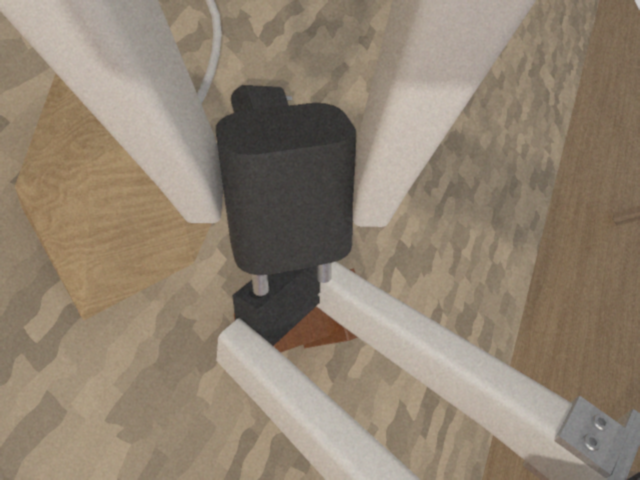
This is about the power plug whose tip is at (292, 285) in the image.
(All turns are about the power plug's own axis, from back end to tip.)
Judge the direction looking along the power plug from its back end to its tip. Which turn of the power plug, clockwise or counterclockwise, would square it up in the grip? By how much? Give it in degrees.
Clockwise, 16°
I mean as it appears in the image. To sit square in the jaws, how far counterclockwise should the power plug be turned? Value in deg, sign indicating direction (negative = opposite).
-16
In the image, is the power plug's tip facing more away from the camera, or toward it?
Away
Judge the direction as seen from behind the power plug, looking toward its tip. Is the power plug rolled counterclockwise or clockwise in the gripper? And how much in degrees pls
Counterclockwise, 16°
